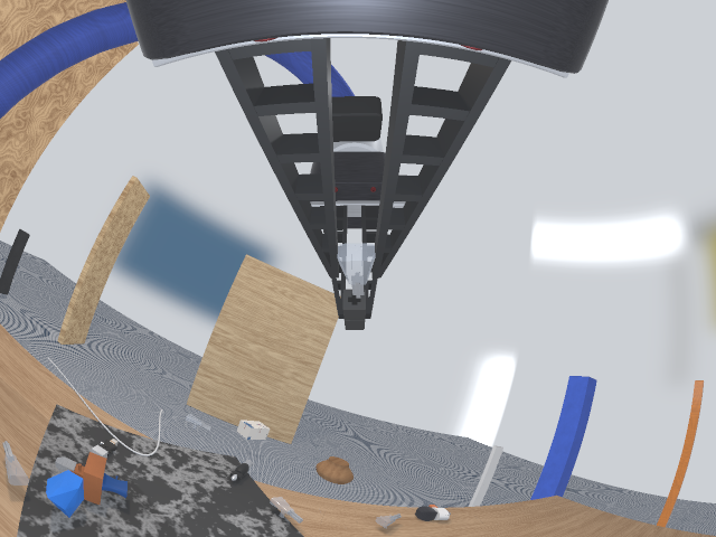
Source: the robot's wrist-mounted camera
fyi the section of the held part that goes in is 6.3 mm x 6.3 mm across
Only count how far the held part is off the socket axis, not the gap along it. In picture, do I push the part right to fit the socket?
No
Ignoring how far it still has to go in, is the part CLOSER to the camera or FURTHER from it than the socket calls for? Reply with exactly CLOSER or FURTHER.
FURTHER
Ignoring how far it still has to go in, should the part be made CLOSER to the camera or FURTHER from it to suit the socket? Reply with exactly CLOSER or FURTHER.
CLOSER
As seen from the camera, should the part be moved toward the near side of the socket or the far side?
near
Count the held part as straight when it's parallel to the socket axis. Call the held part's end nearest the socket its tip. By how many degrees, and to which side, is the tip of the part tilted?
2° to the right
